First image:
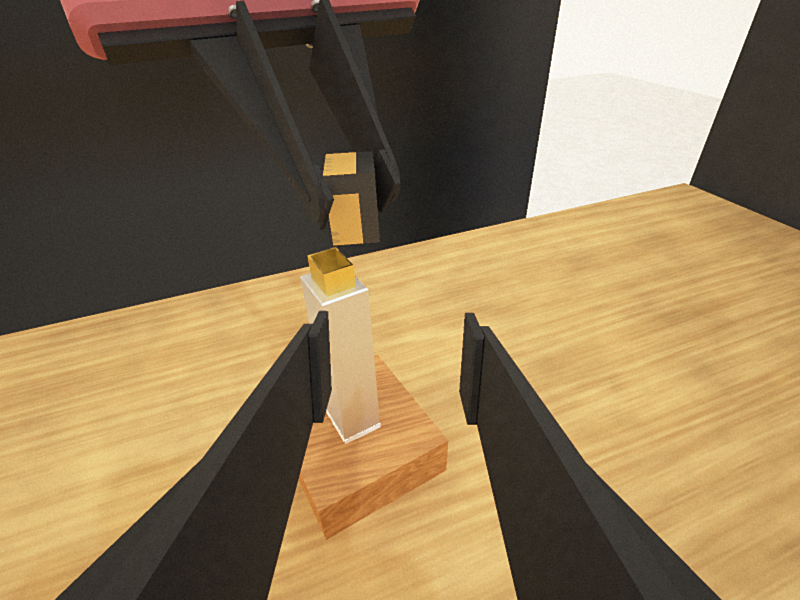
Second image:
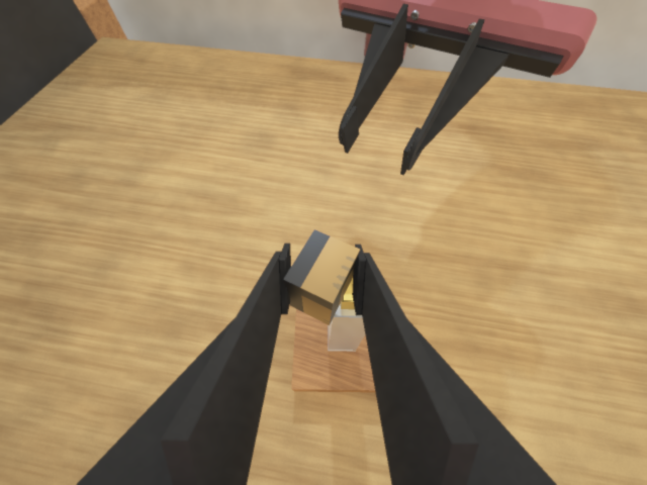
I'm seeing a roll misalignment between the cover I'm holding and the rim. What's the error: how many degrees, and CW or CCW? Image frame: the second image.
26° CW

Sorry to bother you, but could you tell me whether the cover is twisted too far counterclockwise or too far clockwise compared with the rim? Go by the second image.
Clockwise

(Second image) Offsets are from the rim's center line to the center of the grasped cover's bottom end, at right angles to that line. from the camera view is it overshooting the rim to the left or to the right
to the left

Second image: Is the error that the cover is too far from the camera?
No

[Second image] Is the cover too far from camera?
No

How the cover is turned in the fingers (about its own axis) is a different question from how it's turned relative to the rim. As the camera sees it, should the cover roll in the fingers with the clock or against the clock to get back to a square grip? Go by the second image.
against the clock

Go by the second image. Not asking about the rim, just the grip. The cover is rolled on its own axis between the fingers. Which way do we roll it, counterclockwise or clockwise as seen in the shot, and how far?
Counterclockwise, 26°

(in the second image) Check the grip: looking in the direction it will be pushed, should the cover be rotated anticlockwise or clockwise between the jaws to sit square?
It should be rotated anticlockwise between the jaws.
